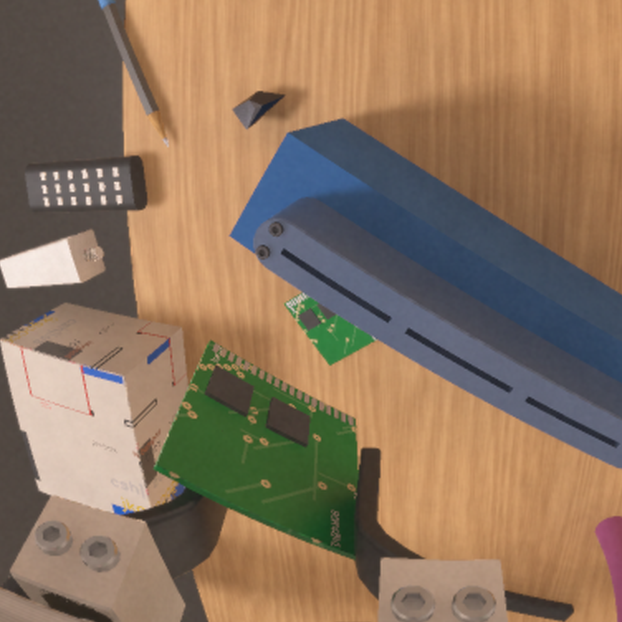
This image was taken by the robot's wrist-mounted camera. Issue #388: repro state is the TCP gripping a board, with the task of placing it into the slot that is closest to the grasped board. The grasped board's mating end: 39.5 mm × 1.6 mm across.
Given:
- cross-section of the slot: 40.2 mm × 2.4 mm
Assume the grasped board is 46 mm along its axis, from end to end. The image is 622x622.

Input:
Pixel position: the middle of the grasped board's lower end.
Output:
(282, 383)
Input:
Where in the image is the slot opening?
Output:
(335, 286)
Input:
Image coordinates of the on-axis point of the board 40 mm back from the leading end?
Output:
(264, 498)
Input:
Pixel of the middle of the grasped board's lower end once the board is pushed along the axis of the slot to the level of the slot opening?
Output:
(330, 306)
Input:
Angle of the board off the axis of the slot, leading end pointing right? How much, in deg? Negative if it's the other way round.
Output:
-12
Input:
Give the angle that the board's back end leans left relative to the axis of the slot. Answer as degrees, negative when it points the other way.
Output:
-12
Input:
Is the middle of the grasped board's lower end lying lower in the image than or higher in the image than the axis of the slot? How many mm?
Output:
lower, 7 mm
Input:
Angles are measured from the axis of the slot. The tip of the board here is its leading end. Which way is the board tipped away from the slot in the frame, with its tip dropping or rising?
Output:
rising
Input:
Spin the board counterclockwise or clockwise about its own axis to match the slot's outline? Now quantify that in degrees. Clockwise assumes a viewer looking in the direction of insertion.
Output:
counterclockwise, 2°
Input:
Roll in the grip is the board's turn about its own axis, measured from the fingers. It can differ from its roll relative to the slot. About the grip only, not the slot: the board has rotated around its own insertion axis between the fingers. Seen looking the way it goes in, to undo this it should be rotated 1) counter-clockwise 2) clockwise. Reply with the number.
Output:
1
